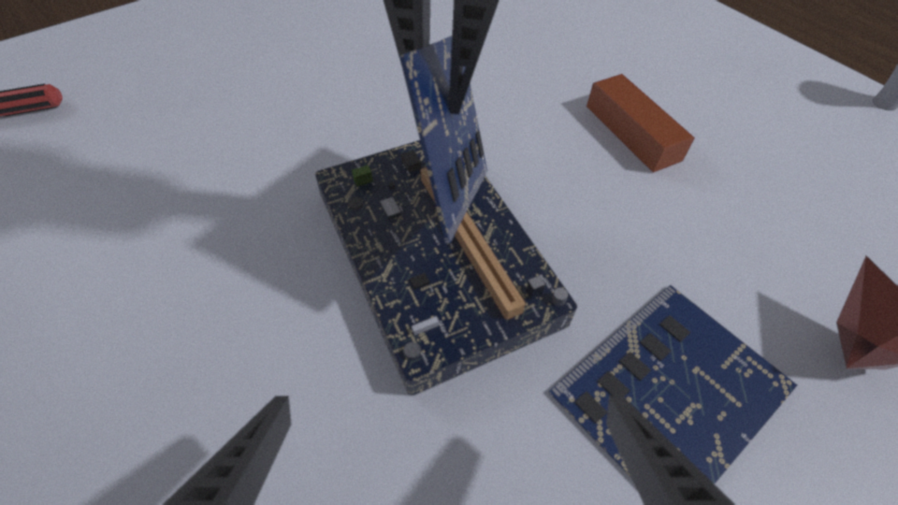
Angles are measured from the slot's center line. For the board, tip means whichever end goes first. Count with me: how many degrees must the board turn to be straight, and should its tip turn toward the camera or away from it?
28 degrees, away from the camera.
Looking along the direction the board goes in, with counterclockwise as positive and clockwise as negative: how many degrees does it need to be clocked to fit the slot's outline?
36°
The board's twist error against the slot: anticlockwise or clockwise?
The twist error is clockwise.
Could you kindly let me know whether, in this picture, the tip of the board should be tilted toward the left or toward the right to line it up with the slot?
The tip should be tilted toward the left.
